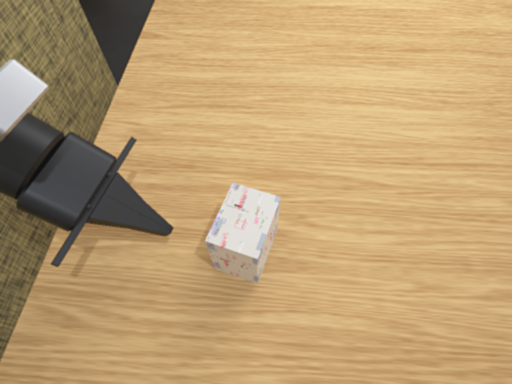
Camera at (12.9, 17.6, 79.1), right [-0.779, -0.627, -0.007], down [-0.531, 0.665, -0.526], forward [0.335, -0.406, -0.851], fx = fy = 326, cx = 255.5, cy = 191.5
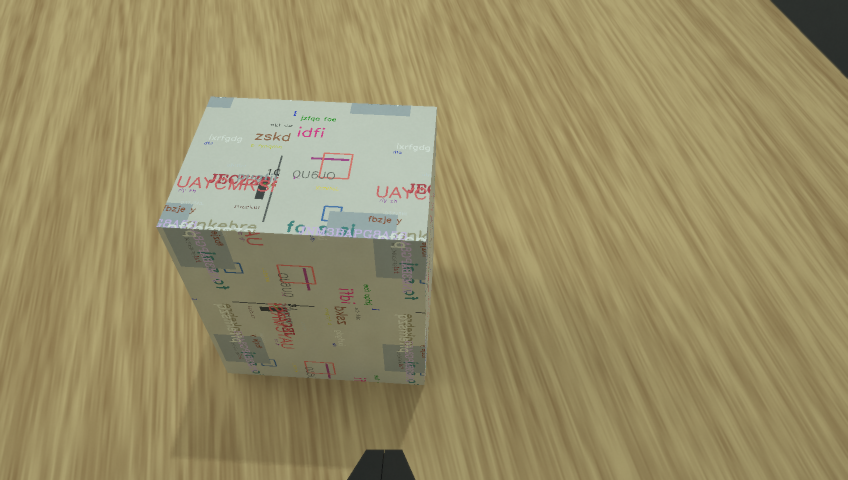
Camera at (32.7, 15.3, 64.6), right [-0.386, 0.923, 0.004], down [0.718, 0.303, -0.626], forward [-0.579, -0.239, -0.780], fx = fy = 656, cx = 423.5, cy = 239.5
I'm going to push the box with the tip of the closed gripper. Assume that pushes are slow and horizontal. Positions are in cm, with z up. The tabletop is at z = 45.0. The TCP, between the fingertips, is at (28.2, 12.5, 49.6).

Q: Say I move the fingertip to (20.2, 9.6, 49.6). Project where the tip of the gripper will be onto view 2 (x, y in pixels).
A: (408, 197)

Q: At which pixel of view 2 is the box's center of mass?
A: (324, 250)

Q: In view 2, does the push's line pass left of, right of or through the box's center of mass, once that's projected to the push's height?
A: Right of it

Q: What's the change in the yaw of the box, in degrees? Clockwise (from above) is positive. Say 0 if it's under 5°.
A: -47
